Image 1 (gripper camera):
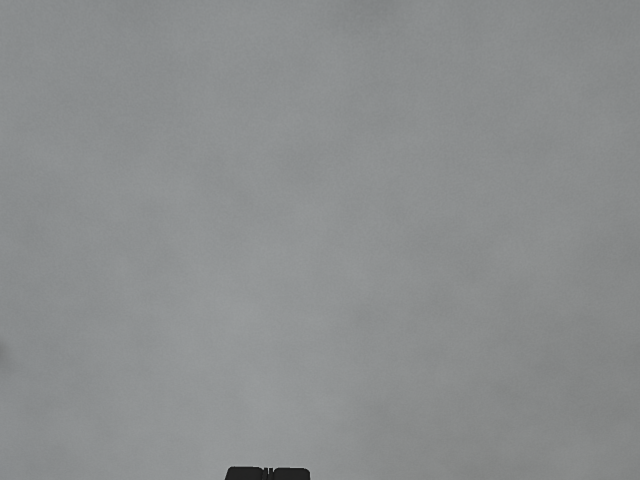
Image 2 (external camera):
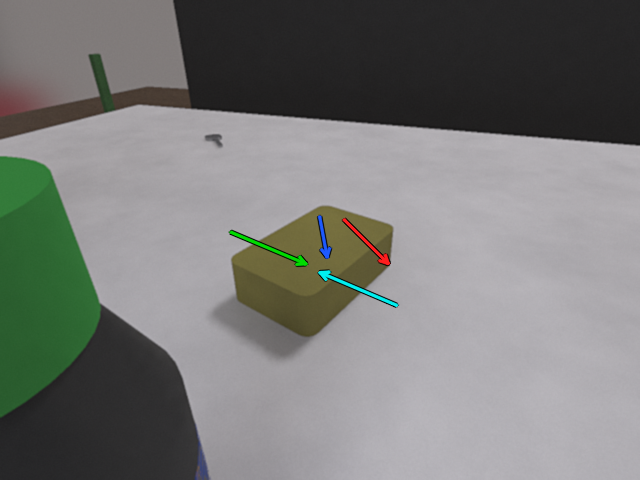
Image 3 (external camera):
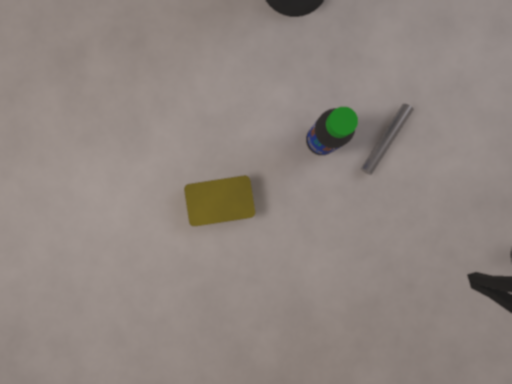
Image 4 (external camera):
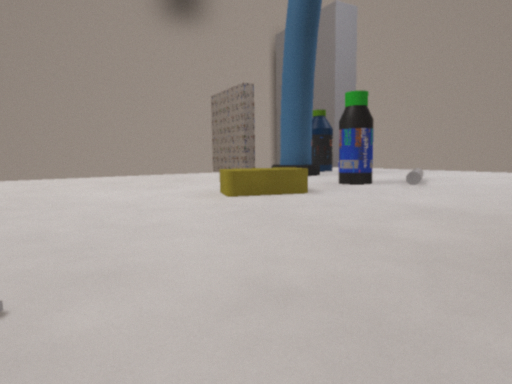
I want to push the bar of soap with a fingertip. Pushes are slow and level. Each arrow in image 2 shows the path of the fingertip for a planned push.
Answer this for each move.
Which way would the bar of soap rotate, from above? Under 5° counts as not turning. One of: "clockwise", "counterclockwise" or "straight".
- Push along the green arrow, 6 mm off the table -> straight
